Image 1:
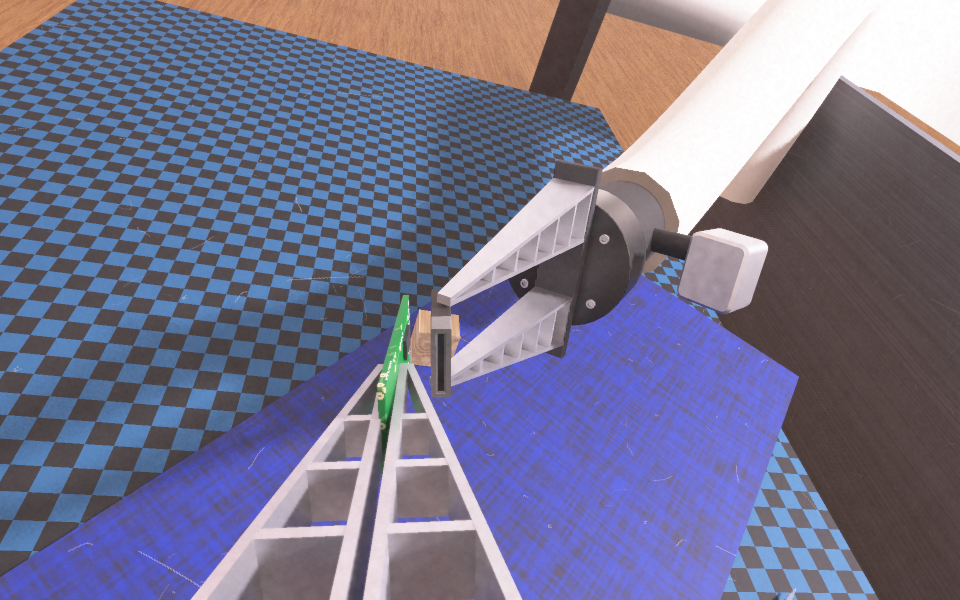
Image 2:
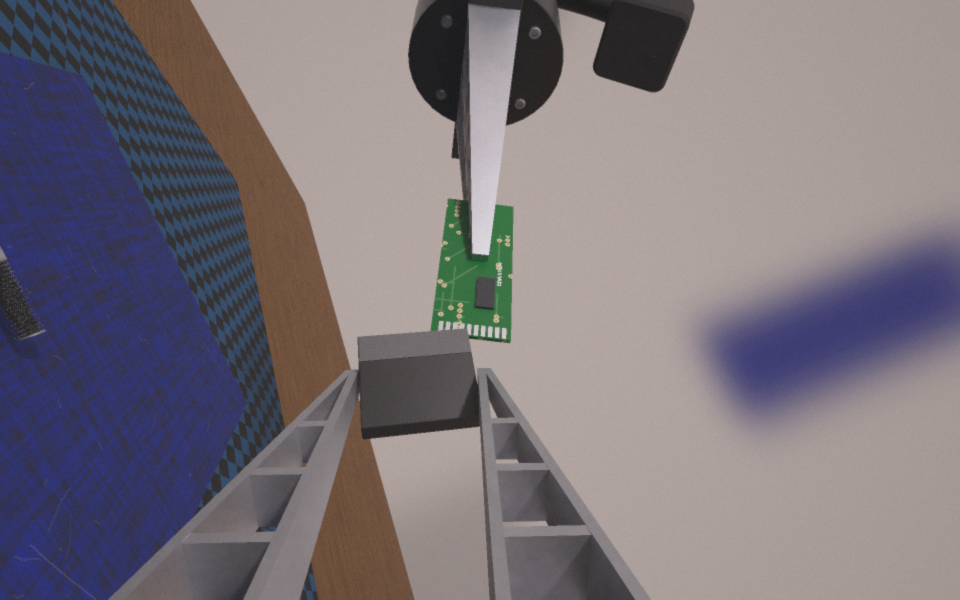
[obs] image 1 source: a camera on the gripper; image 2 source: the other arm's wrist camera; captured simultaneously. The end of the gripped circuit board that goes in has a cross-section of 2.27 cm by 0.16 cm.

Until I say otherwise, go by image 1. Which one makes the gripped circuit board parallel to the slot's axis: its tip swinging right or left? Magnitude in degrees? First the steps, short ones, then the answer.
Tip at (407, 331)
50 mm back along its center line: (386, 423)
If it were straight, that would be at (395, 464)
The difference has a component of 9.1 px left
At about 4.76 px/mm, that's 9.1 / 4.76 = 1.9 mm
Its rear end leans asin(1.9 / 50) = 2° that way, so its tip points right
Answer: 2° left
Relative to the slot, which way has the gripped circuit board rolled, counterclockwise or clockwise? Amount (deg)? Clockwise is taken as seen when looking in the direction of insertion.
1° counterclockwise
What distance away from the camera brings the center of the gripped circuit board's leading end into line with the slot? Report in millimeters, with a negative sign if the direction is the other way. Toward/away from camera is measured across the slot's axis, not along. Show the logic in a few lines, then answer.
Image 1: tip at (407, 331), slot at (440, 364)
Image 2: tip at (470, 337), slot at (413, 339)
Let g be the gap along the axis, d the offset away from image 1's camera, and s the offset to the right in image 1
s ≈ -10.6 mm
In image 1 it looks -9.8 mm out along the axis: 0.62 g + 0.78 d + 0.04 s = -9.8
In image 2 it looks -1.5 mm out along the axis: 0.85 g + 0.01 d + 0.52 s = -1.5
Solving: g = 4.9 mm, d = -15.9 mm
Answer: 15.9
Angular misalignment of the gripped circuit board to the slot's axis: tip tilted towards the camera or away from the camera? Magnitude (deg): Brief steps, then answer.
If it were straight, the gripped circuit board would be seen about 35° from end-on
It's seen about 23° from end-on
Its rear end leans 35 - 23 = 12° towards the camera, so its tip points away from the camera
Answer: 12° away
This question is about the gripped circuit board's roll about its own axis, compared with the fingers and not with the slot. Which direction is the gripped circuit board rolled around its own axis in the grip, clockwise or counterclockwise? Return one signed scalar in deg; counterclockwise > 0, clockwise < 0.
0
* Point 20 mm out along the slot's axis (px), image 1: (441, 408)
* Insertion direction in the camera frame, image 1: [-0.05, -0.51, 0.86]
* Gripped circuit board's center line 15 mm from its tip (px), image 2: (473, 295)
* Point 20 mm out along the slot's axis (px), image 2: (406, 277)
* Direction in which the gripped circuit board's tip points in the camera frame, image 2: [-0.06, 0.77, -0.63]
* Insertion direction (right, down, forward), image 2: [0.16, 0.79, -0.59]
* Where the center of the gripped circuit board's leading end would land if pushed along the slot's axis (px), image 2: (473, 353)
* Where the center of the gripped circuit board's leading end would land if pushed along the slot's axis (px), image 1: (408, 321)
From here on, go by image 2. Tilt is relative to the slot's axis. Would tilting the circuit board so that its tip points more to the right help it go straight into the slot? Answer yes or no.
yes
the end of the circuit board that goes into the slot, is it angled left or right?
left
